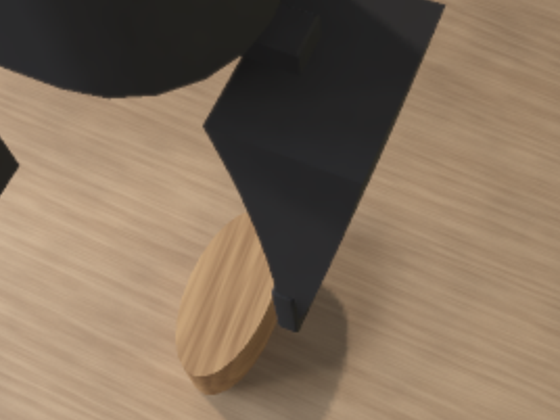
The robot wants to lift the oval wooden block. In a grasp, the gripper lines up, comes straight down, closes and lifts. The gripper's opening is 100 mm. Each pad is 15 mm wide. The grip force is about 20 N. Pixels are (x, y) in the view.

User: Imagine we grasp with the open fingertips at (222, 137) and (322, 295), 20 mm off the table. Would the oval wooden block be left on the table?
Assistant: Yes.
